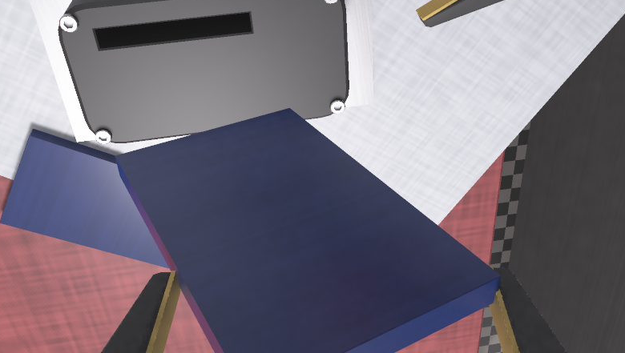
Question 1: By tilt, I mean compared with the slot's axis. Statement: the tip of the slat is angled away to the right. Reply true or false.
false
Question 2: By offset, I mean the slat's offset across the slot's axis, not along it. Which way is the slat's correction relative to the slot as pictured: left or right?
Left
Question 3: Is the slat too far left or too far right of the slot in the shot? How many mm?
Right, 12.6 mm
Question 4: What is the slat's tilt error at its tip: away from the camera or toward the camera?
The tip is off by 7° away from the camera.
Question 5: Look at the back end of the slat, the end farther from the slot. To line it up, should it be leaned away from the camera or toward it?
Away
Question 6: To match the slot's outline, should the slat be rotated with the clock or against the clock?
against
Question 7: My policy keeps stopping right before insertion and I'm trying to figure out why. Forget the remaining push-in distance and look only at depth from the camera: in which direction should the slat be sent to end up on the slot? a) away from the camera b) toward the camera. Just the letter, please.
b
